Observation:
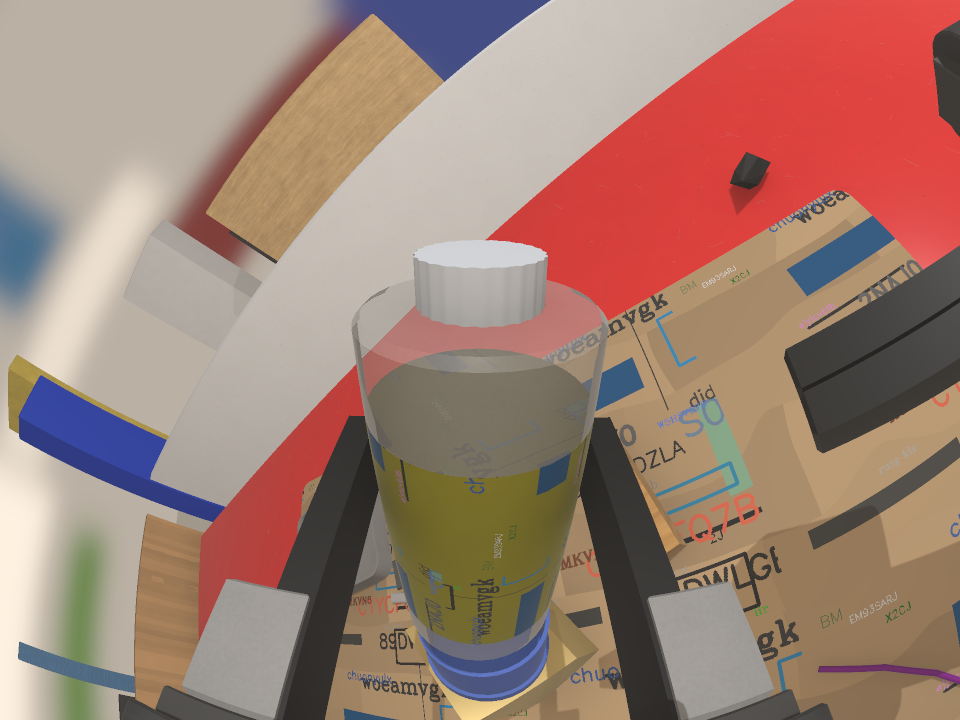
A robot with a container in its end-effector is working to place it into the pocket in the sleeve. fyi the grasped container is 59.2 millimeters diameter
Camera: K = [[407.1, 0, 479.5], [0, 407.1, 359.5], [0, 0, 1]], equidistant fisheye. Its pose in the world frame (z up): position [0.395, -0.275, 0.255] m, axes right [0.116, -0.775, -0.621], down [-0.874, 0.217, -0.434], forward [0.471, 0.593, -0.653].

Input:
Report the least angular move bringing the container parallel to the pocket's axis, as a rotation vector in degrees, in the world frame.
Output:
[-3, -4, 0]
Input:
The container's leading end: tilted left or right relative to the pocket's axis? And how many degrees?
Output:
Left, 5°
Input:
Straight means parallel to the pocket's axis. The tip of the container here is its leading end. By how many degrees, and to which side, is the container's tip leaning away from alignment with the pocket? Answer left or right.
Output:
5 degrees, left
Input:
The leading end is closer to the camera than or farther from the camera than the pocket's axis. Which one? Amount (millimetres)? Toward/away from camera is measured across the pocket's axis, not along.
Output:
Closer, 4 mm
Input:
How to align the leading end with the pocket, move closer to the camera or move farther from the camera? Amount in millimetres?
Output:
Farther, 4 mm
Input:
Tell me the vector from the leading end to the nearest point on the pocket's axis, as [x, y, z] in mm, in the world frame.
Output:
[3.3, 1.5, -1.5]
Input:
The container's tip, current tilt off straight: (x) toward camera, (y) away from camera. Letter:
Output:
x
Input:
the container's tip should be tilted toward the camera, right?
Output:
no
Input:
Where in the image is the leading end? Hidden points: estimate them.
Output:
(478, 600)
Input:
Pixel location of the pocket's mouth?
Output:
(482, 616)
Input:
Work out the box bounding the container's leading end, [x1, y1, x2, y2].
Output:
[413, 551, 543, 657]
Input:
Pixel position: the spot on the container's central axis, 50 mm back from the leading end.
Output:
(478, 530)
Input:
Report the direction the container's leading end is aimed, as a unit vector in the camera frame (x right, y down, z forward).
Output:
[-0.01, 0.89, 0.46]
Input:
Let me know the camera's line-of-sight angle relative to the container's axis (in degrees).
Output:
29°
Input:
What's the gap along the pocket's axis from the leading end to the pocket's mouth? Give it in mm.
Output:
26 mm
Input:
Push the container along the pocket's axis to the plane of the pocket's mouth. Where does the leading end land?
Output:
(482, 623)
